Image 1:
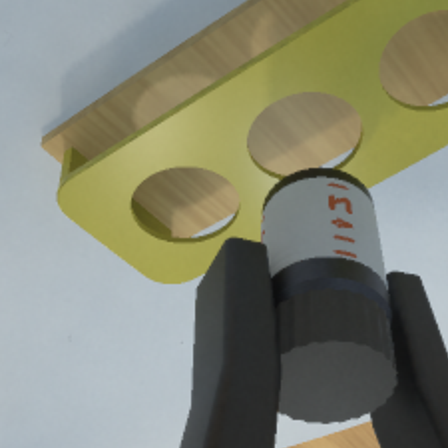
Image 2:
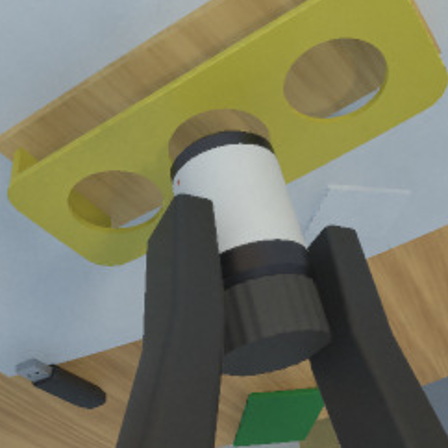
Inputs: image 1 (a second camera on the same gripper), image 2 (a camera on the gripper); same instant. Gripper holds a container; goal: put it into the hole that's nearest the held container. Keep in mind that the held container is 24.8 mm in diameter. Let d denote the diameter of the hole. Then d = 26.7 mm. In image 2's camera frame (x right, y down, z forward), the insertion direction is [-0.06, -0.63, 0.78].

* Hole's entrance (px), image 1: [305, 139]
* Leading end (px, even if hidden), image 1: [317, 208]
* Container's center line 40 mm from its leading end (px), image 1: [326, 345]
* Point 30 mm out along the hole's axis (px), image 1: [326, 238]
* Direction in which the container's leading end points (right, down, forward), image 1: [0.05, -0.52, 0.86]
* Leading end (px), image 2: [220, 159]
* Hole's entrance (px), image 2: [219, 147]
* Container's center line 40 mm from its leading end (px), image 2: [263, 313]
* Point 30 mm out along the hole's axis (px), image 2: [233, 239]
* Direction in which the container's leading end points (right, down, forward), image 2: [-0.18, -0.72, 0.68]
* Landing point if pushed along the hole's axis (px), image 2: [215, 122]
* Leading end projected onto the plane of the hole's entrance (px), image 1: [309, 168]
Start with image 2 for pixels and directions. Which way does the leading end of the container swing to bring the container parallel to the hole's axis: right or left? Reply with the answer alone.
Right
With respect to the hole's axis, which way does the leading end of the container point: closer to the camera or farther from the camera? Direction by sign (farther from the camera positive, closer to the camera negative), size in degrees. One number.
-9
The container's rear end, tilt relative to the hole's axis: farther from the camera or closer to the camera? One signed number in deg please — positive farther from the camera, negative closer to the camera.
9
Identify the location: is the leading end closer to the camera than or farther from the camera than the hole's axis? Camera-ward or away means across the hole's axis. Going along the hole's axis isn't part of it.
Closer
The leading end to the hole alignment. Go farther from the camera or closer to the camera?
Farther
